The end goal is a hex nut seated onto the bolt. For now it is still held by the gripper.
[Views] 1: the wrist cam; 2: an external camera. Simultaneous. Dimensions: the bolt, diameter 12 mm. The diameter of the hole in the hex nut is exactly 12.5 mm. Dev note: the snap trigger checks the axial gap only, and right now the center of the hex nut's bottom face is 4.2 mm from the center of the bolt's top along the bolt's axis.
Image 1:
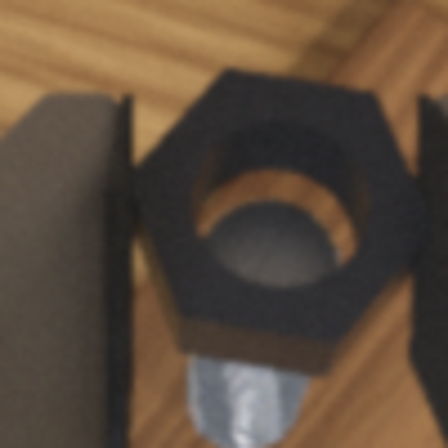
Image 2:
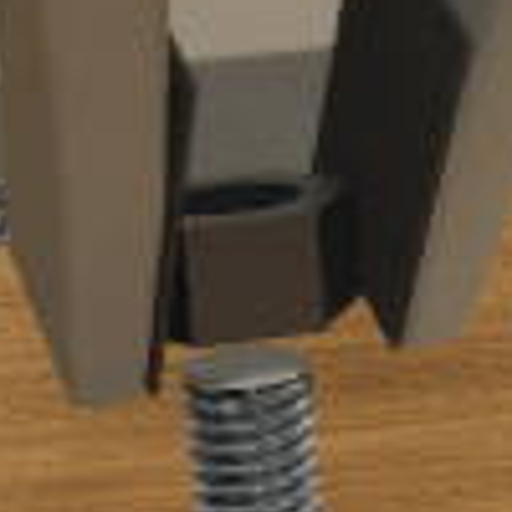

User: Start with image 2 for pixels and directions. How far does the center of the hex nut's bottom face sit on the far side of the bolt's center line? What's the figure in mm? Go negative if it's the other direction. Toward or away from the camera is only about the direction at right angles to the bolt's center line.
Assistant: 0.0
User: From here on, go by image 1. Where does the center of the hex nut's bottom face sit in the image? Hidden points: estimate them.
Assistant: (272, 247)
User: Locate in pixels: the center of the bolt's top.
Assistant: (269, 264)
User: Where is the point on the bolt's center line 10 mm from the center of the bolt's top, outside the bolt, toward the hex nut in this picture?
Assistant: (277, 222)
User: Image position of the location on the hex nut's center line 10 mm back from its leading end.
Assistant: (280, 202)
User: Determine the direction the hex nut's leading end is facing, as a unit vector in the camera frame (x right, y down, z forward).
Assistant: [0.00, 0.31, 0.95]
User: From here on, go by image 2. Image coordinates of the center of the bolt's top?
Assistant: (243, 360)
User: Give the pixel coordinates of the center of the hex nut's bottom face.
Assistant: (239, 314)
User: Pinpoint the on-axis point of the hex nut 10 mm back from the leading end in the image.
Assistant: (230, 200)
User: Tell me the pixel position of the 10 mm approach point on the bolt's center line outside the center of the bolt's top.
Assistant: (234, 249)
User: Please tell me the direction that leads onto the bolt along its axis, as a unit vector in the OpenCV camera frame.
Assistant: [0.11, 0.92, 0.38]
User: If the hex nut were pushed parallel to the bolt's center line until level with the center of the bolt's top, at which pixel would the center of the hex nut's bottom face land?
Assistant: (243, 360)
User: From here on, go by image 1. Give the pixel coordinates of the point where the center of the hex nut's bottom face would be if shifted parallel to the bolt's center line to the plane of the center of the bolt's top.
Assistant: (269, 264)
